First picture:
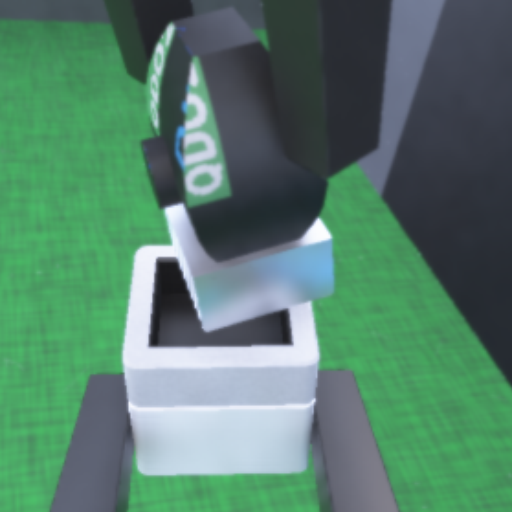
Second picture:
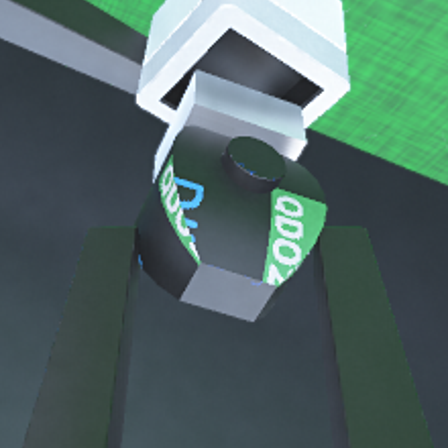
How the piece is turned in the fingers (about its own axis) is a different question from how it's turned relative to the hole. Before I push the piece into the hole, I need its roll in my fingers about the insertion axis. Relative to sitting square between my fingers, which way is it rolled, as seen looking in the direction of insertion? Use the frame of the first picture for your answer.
Clockwise

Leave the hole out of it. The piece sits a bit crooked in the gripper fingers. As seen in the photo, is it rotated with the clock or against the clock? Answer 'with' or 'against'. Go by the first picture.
with

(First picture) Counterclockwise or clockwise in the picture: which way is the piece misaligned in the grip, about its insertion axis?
clockwise

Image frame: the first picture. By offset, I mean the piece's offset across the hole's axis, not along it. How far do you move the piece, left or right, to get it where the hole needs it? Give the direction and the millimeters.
4.3 mm left

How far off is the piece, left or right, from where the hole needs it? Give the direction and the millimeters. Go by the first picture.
4.3 mm right

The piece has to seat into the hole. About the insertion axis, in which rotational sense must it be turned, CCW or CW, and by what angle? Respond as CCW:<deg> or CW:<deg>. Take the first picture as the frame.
CW:15

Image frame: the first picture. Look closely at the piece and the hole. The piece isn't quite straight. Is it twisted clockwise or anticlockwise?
anticlockwise

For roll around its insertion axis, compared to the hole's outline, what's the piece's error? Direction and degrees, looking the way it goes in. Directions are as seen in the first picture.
Counterclockwise 15°

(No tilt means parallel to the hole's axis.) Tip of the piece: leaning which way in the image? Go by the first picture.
Right

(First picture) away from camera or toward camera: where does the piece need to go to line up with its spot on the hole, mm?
toward camera, 0.9 mm

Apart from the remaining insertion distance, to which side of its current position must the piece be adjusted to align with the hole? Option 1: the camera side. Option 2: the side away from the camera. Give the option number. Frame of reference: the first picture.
1

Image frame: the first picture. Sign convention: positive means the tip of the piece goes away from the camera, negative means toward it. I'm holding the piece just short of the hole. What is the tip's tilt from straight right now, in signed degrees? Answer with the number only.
2

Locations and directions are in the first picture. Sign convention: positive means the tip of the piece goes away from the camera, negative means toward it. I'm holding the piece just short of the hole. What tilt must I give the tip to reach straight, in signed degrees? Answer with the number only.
-2
